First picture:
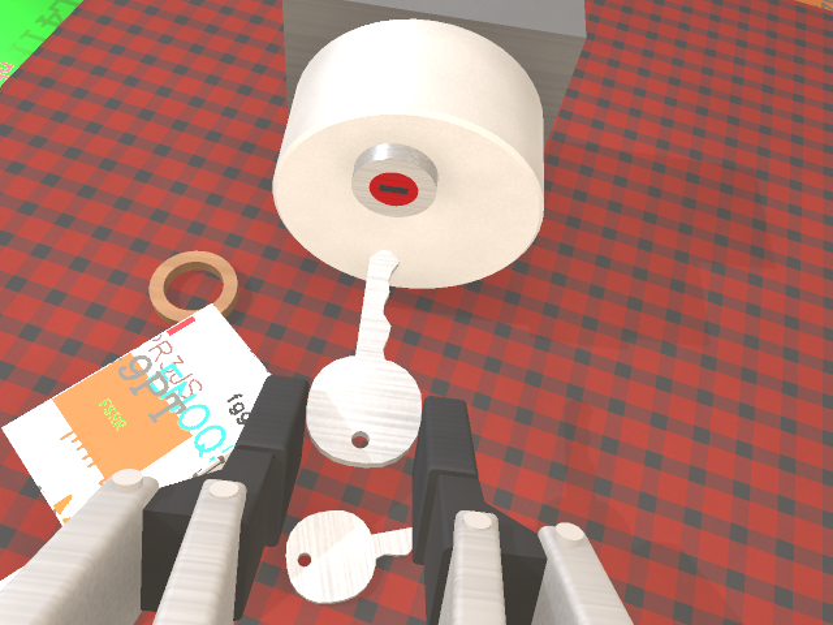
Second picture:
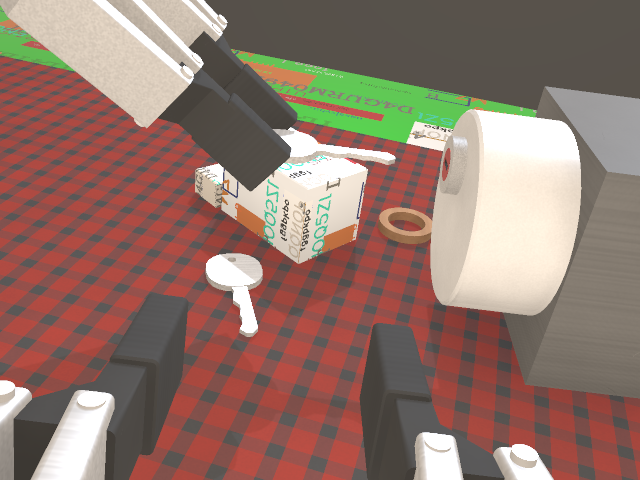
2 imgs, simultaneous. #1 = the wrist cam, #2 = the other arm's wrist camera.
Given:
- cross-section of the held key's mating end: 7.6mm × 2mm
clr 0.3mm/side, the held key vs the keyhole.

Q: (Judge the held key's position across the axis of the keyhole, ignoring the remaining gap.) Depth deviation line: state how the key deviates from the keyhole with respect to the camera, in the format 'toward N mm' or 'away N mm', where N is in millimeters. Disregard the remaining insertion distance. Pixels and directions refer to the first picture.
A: away 0.8 mm

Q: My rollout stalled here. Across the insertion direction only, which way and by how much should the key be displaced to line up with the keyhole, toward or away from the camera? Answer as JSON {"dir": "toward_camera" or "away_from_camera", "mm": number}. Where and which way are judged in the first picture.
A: {"dir": "toward_camera", "mm": 0.8}
